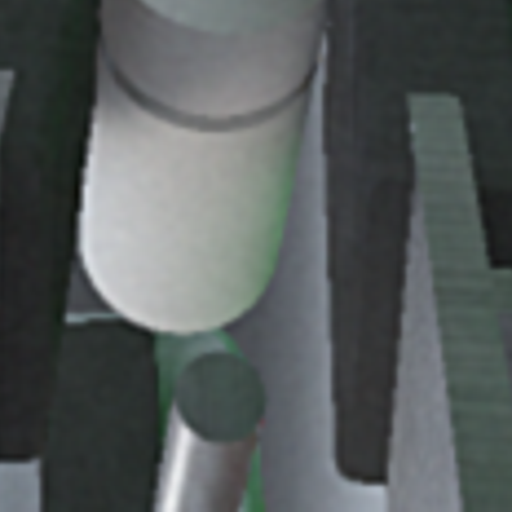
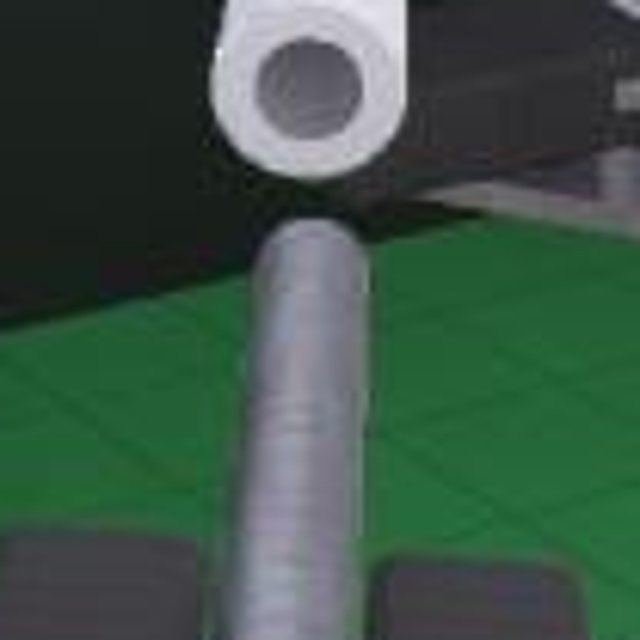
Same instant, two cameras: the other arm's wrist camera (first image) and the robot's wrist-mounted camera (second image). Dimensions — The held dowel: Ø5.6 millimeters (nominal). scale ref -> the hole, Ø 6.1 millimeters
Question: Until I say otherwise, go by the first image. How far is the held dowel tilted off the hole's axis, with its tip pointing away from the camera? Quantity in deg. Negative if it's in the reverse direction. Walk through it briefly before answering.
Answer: Tip at (220, 397)
10 mm back along its center line: (205, 468)
If it were straight, that would be at (206, 468)
The difference has a component of 0.1 px closer to the camera
At about 16.16 px/mm, that's 0.1 / 16.16 = 0.0 mm
Its back end leans asin(0.0 / 10) = 0° that way
So: 0
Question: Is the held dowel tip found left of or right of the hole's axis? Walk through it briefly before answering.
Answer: Tip at (220, 397), hole at (179, 238)
Gap along the axis ≈ 17.4 mm
Pushed straight in, it lands at (248, 253)
Its miss has a component of 70.4 px right
Scale that way ≈ 18.24 px/mm
Offset = 70.4 / 18.24 = 3.9 mm
So: Right
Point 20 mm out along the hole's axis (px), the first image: (155, 402)
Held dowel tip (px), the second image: (312, 270)
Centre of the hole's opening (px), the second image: (308, 89)
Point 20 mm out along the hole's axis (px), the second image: (296, 217)
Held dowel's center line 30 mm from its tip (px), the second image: (290, 551)
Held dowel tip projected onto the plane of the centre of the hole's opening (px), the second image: (321, 154)
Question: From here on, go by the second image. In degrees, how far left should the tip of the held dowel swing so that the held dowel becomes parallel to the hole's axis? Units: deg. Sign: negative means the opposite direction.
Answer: 0
